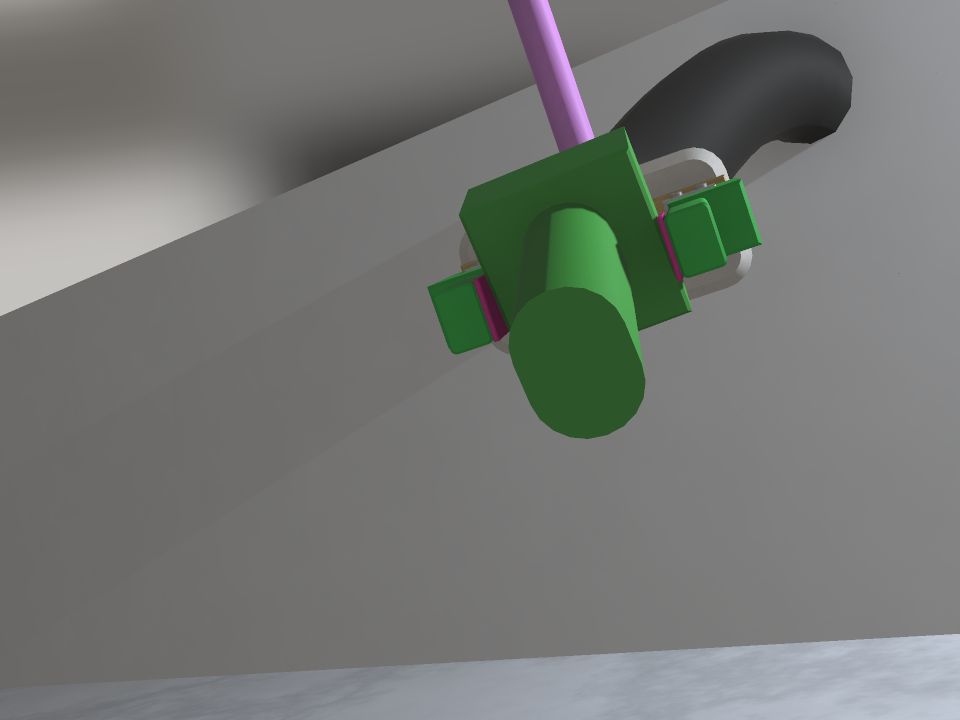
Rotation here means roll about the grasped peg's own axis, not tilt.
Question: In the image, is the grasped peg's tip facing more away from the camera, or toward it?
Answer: Toward

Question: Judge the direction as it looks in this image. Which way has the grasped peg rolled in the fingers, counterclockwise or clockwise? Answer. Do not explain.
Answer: Counterclockwise
